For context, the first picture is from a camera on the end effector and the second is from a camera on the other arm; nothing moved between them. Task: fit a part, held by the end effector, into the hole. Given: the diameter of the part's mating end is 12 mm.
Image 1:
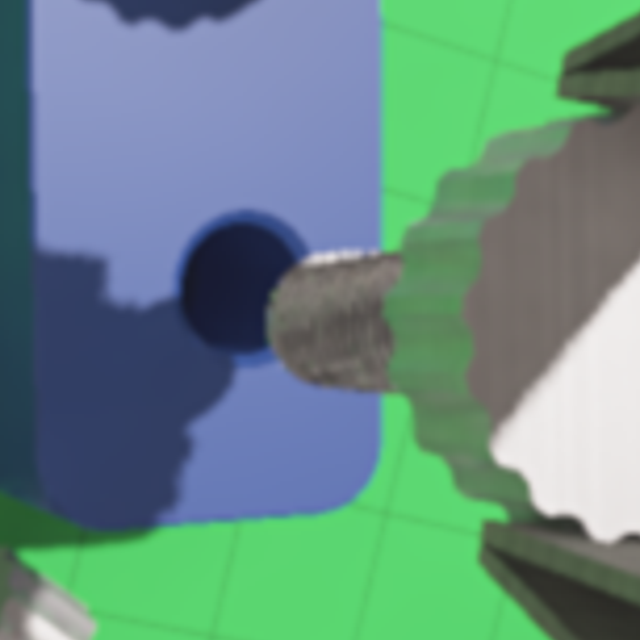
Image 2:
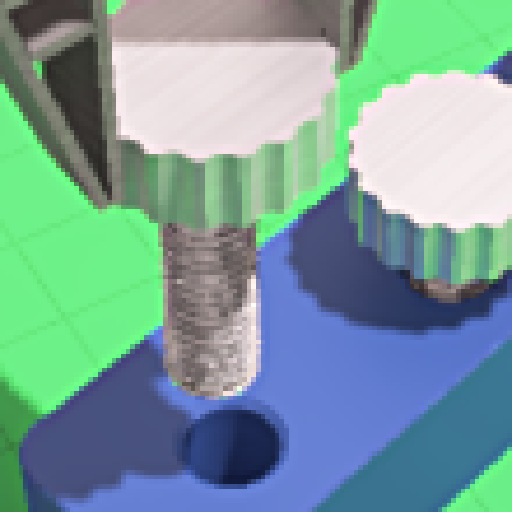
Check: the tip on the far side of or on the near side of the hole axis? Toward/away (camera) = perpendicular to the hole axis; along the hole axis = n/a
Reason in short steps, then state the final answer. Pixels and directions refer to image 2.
Image 2: tip at (211, 364), hole at (231, 441)
Image 1: tip at (325, 322), hole at (246, 289)
Let g be the gap along the axis, d the offset away from image 2's camera, and s the offset to the right in image 2
s ≈ -1.9 mm
In image 2 it looks 9.7 mm out along the axis: 0.59 g + 0.81 d = 9.7
In image 1 it looks 7.2 mm out along the axis: 0.41 g - 0.74 d + 0.53 s = 7.2
Solving: g = 18.0 mm, d = -1.1 mm
Answer: near side

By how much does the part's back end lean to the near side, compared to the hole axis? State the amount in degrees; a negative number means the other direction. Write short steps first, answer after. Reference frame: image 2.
If it were straight, the part would be seen about 38° from end-on
It's seen about 40° from end-on
Its back end leans 40 - 38 = 2° to the far side, so its tip points to the near side
Answer: -2

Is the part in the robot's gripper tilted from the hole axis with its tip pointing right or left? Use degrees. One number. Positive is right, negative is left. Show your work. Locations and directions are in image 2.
Tip at (211, 364)
50 mm back along its center line: (205, 65)
If it were straight, that would be at (193, 78)
The difference has a component of 13.0 px right
At about 9.31 px/mm, that's 13.0 / 9.31 = 1.4 mm
Its back end leans asin(1.4 / 50) = 2° that way, so its tip points left
Answer: -2
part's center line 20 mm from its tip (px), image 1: (435, 323)
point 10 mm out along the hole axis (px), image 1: (290, 293)
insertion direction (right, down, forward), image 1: [-0.36, -0.10, 0.93]
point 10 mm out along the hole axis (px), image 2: (228, 395)
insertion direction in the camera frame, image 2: [0.05, 0.64, 0.77]
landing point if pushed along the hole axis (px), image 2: (217, 449)
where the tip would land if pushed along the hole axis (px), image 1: (242, 312)
